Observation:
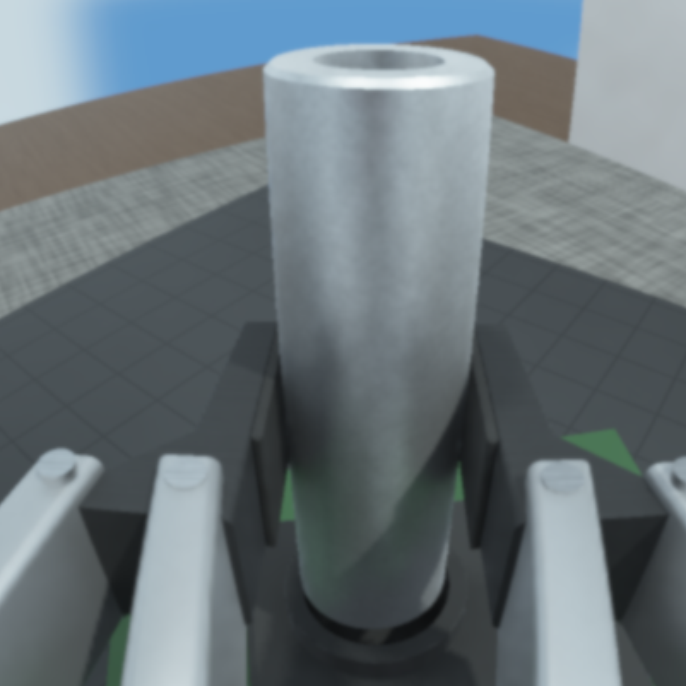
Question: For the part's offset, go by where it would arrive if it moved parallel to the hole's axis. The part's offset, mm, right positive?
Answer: -0.7 mm
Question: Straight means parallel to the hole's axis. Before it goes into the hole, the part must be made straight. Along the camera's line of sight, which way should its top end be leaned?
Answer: Toward the camera
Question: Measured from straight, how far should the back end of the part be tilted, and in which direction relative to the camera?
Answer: 2.9°, toward the camera
